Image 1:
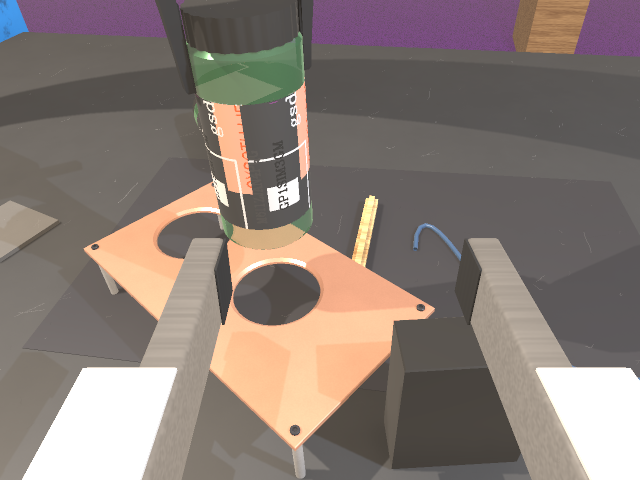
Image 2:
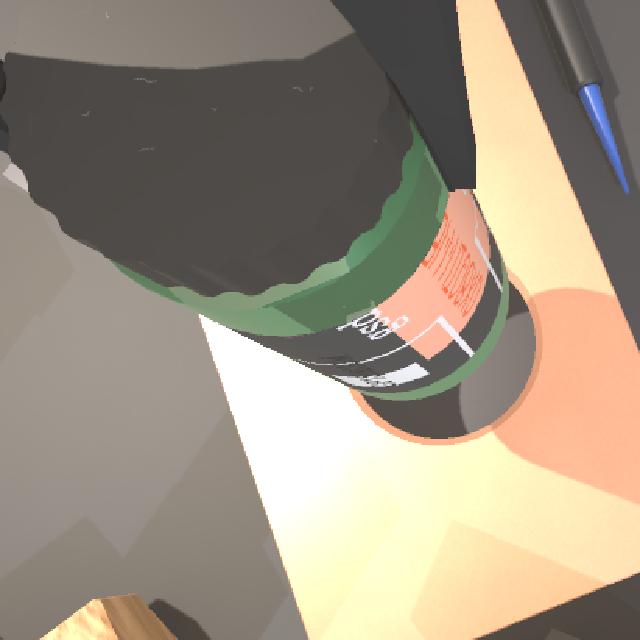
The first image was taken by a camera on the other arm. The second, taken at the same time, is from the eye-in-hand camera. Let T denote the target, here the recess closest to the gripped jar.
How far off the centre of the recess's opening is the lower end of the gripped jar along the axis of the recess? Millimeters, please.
47.2 mm
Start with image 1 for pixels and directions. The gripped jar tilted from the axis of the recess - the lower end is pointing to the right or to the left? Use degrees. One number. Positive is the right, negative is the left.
0
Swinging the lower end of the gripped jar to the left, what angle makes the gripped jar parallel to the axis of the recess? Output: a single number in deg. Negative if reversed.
0
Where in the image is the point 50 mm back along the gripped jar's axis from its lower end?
[256, 135]
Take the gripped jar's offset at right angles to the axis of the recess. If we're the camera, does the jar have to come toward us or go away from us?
toward us
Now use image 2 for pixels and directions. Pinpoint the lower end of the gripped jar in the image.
[405, 297]
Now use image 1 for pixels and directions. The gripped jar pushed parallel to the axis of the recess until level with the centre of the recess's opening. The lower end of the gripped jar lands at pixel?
[276, 287]
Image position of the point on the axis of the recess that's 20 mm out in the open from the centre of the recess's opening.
[273, 264]
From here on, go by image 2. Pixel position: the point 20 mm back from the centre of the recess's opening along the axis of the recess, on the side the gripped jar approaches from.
[426, 328]
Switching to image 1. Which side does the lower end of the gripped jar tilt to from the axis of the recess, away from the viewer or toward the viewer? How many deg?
0°
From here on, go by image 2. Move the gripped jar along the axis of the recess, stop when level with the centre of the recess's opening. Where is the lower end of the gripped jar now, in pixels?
[444, 337]
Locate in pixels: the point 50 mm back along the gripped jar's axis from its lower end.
[339, 229]
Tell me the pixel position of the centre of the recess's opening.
[440, 343]
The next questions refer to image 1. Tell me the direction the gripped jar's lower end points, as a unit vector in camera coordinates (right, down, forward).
[0.04, 0.76, 0.64]
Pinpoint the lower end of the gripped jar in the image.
[268, 222]
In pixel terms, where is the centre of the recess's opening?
[276, 289]
